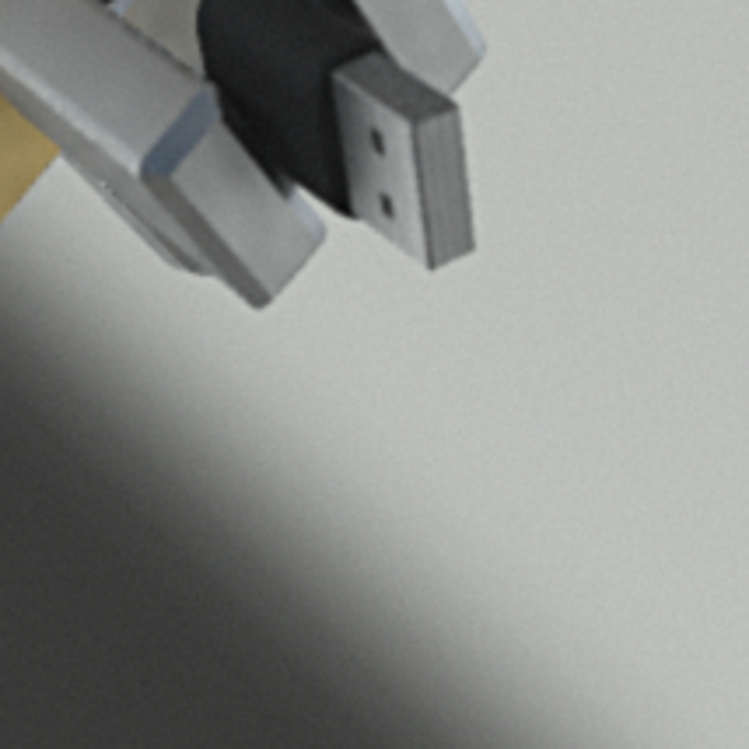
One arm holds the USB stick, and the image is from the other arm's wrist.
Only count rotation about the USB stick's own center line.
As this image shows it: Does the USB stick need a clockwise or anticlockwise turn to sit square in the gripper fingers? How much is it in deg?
Anticlockwise, 27°

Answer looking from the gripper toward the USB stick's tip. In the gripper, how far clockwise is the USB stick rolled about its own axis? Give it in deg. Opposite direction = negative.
-27

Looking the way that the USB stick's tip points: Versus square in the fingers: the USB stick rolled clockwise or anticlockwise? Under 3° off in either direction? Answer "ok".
Anticlockwise

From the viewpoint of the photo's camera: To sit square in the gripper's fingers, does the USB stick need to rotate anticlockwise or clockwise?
Anticlockwise
